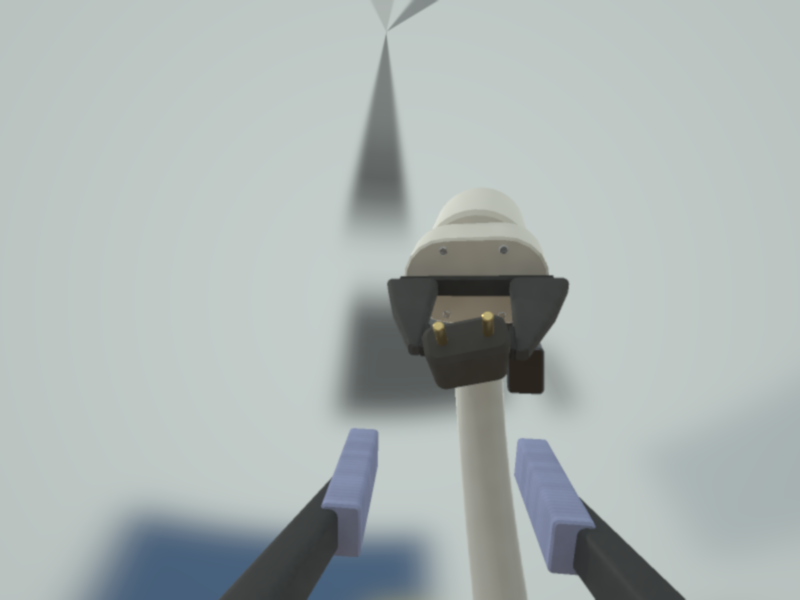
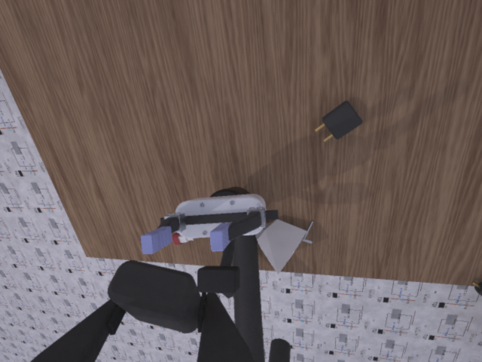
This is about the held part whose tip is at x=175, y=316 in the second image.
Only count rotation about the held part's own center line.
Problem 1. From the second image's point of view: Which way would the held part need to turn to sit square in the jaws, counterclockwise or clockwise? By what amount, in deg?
14.3 degrees counterclockwise
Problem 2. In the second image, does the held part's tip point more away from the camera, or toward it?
away
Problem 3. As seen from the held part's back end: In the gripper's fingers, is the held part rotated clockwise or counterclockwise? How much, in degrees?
14.3 degrees clockwise
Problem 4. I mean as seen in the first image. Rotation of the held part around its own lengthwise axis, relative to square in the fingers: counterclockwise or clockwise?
counterclockwise
